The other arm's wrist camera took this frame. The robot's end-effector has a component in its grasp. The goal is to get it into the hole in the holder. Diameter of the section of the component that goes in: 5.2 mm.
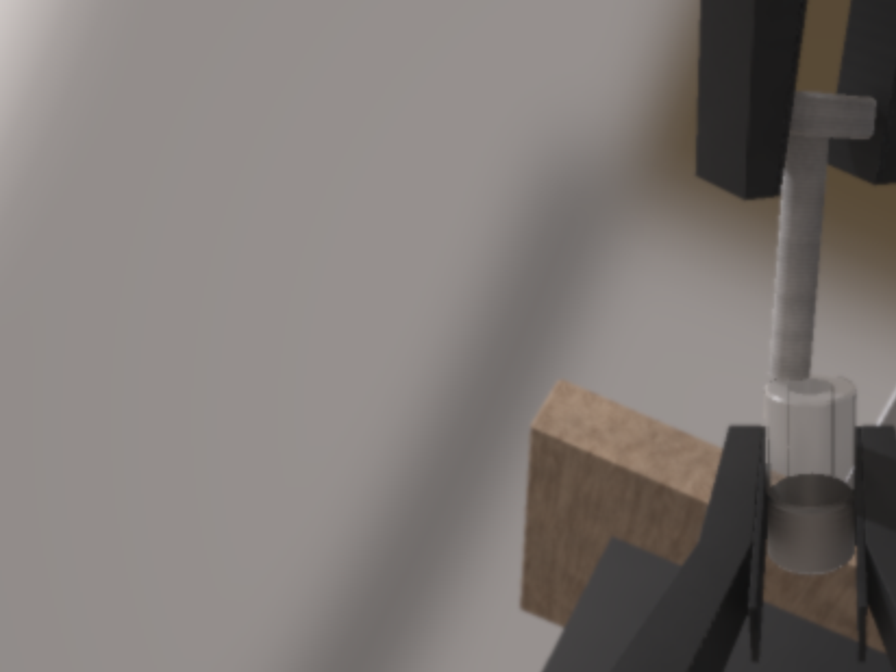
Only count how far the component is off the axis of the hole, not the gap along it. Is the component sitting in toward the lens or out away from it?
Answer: out
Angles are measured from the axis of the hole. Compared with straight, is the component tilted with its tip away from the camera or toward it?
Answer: It's tilted with its tip toward the camera.
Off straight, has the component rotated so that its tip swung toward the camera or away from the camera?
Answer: Toward the camera
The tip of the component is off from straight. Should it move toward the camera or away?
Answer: away
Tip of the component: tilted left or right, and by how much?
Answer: Left by 5°
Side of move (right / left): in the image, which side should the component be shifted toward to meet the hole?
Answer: Right
